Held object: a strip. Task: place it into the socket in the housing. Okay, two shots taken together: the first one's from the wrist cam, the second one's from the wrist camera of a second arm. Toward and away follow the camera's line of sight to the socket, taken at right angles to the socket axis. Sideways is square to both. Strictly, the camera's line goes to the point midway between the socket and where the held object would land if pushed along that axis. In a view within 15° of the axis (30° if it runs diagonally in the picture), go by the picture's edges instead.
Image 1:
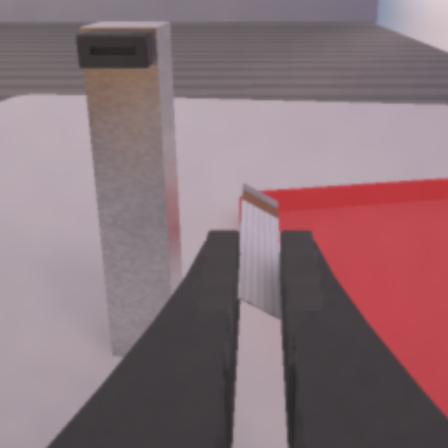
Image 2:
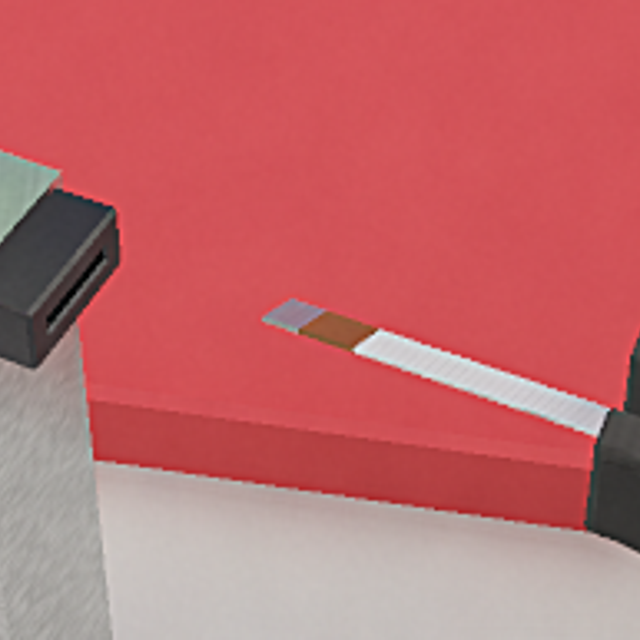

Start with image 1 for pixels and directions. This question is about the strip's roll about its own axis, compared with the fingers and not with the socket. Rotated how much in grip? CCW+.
-30.4°

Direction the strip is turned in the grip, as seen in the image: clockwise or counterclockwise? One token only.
clockwise

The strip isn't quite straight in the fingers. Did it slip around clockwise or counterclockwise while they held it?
It slipped around clockwise, 30.4 degrees.

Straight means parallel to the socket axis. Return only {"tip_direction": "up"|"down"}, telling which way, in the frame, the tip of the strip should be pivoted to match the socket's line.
{"tip_direction": "down"}

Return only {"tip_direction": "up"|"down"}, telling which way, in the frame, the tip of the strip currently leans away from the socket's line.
{"tip_direction": "up"}

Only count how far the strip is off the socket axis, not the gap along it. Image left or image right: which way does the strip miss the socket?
Image right

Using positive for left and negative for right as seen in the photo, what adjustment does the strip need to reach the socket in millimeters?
+30.2 mm

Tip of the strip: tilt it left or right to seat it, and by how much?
Right by 2.2°

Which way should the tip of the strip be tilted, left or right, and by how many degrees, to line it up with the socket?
Right, 2.2 degrees

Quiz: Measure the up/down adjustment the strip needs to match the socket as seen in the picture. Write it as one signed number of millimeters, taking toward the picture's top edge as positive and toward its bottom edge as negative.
+28.9 mm

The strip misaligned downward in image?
Yes

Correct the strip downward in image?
No

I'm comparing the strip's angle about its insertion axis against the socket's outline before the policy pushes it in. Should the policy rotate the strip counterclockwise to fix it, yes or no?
Yes.
